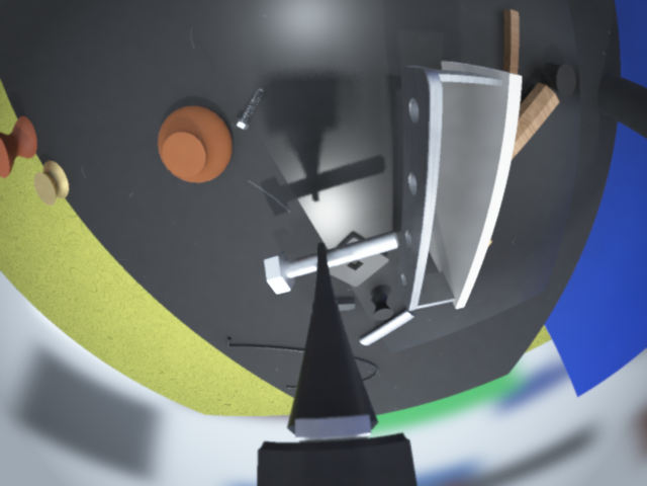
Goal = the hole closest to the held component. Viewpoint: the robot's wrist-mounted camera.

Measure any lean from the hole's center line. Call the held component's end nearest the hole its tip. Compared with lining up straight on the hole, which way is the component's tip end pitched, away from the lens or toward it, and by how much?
Toward the lens, 7°
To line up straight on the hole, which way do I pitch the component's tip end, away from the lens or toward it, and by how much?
Away from the lens, 7°
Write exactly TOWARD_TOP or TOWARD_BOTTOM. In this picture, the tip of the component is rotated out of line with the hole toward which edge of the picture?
TOWARD_TOP
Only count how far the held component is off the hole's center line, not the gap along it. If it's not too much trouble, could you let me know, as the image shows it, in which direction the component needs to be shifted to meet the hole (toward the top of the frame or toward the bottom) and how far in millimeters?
Toward the bottom of the frame, 2.0 mm
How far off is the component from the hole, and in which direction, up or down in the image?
2.0 mm up
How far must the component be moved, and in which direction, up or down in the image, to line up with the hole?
2.0 mm down
